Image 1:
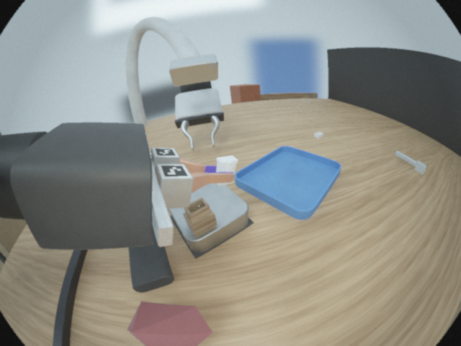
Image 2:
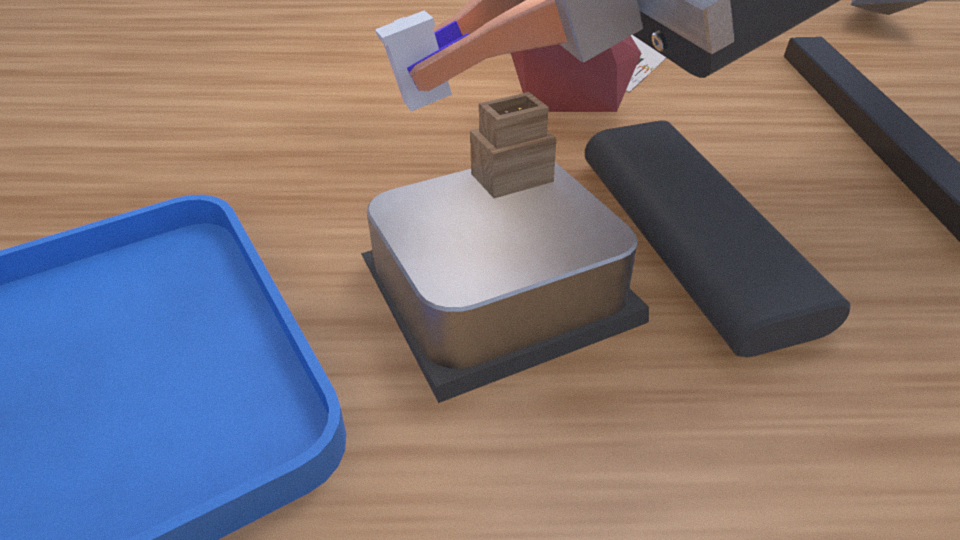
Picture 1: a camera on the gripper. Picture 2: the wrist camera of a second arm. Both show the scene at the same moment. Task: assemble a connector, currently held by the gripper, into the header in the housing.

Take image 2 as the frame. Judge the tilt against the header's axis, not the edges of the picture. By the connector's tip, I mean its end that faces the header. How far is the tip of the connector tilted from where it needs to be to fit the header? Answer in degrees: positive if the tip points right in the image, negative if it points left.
+12.8°

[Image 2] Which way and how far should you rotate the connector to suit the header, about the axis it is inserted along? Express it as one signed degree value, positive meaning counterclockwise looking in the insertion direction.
+4.1°

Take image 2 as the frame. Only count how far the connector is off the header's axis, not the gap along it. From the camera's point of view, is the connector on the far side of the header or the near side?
The near side

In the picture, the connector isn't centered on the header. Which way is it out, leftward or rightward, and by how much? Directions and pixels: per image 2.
Leftward, 23 mm

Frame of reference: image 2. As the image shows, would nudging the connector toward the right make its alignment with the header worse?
No

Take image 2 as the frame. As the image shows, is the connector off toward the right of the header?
No
